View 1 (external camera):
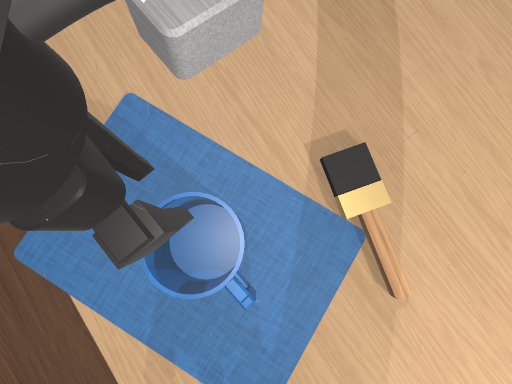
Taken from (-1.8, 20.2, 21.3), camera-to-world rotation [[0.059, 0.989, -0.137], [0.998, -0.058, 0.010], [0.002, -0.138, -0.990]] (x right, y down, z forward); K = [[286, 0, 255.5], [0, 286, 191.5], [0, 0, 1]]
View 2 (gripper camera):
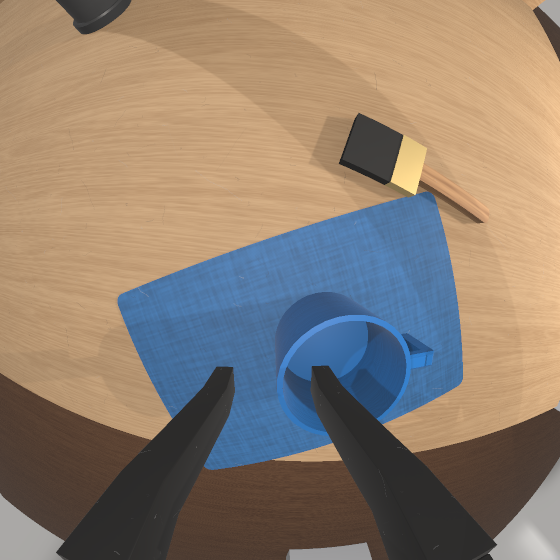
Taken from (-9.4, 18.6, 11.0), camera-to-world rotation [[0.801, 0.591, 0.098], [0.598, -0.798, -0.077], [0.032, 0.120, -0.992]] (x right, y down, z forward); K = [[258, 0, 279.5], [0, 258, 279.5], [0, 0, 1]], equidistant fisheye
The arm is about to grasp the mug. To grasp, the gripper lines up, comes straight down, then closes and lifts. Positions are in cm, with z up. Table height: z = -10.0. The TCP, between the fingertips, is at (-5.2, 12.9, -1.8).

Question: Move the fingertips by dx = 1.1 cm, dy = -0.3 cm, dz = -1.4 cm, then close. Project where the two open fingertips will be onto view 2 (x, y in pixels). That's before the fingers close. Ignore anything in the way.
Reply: (248, 382) and (317, 380)

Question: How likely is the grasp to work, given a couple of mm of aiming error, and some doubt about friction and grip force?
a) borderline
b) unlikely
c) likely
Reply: c

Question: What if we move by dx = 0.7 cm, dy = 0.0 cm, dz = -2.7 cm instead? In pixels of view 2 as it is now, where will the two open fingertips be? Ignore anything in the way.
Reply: (248, 366) and (313, 365)

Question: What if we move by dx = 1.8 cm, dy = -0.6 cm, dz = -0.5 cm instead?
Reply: (254, 398) and (325, 396)

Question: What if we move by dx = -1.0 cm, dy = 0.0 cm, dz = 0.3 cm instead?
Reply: (218, 373) and (298, 373)

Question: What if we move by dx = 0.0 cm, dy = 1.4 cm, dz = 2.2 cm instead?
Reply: (244, 381) and (336, 379)
